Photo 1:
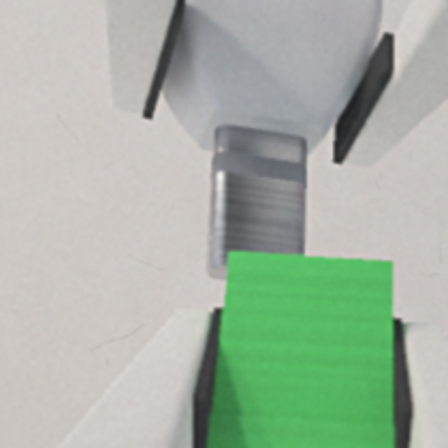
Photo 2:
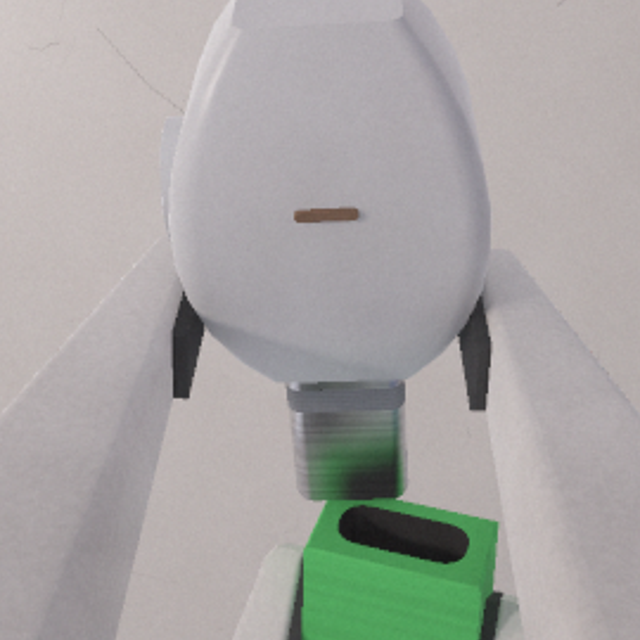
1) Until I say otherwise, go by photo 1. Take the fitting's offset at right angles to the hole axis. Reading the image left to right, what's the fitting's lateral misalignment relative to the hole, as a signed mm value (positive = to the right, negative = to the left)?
-7 mm
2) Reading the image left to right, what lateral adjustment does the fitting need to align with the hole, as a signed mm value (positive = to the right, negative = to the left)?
+7 mm
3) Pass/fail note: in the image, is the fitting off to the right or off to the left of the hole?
Off to the left
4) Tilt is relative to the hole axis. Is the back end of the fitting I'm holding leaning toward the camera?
Yes.
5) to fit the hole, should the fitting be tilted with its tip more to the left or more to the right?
left
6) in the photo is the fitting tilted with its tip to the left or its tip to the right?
right
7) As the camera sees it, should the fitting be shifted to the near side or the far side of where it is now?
the near side
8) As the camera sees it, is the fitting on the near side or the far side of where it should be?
the far side
